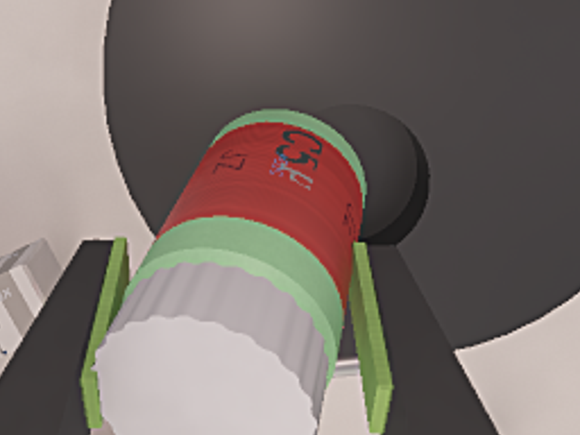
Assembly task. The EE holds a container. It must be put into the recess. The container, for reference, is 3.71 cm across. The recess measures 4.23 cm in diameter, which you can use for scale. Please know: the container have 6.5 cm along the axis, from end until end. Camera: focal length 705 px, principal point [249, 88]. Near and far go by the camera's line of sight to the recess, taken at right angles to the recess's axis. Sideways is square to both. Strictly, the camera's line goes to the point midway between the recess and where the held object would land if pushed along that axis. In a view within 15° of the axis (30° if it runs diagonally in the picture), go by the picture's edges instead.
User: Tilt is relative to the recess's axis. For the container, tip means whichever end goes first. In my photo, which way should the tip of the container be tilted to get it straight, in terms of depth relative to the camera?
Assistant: Away from the camera
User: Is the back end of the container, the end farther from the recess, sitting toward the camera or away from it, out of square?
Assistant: Away from it
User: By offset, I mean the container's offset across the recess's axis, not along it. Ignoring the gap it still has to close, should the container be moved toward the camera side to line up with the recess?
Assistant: No
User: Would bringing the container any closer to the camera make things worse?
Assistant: Yes
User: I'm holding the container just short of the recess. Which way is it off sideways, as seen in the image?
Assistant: Left.
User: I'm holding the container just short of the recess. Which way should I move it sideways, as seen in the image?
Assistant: Right.
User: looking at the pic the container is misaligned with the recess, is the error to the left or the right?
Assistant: to the left
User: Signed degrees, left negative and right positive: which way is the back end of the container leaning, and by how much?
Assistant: -19°
